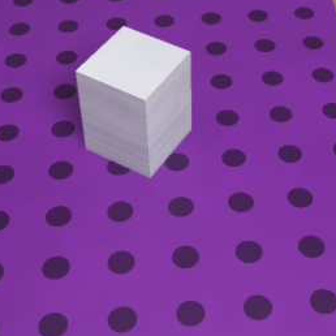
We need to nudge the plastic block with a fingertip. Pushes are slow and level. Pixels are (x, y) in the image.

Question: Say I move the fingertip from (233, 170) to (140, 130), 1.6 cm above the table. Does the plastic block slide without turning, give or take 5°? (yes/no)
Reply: no
